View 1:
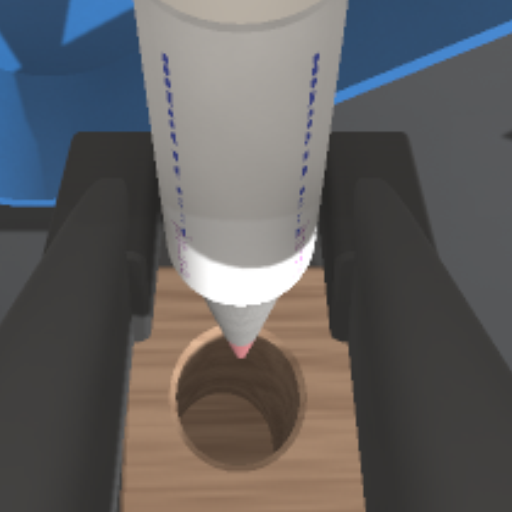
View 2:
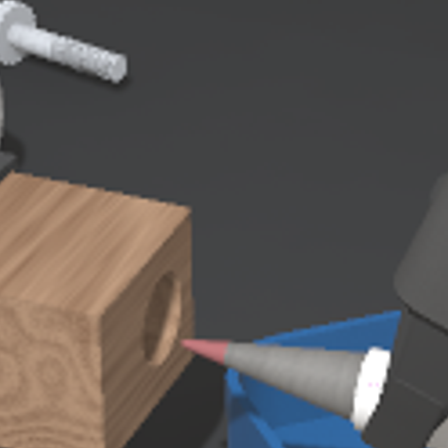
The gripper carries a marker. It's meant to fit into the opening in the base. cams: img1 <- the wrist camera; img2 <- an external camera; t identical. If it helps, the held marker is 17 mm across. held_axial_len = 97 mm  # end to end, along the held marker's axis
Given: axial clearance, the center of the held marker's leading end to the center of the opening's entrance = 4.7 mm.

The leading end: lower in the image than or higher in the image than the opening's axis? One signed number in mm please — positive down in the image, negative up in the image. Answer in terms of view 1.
-4.7

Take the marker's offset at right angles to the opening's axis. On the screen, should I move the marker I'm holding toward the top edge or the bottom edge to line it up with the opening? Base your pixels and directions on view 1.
bottom

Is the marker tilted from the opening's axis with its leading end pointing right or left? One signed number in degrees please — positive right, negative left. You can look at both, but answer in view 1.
+4

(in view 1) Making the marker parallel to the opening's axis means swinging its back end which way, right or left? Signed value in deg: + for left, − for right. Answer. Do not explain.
-4

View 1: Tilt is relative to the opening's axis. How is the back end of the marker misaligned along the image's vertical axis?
Tilted up

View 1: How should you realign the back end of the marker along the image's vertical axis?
Tilt it down
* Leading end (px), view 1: [240, 351]
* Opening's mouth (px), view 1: [238, 394]
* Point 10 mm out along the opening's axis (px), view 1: [243, 376]
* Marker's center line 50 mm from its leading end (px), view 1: [240, 186]
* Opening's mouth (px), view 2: [162, 318]
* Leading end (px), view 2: [183, 342]
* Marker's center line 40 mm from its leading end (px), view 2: [368, 389]
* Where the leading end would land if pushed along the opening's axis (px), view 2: [162, 338]
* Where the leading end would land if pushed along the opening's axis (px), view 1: [238, 360]
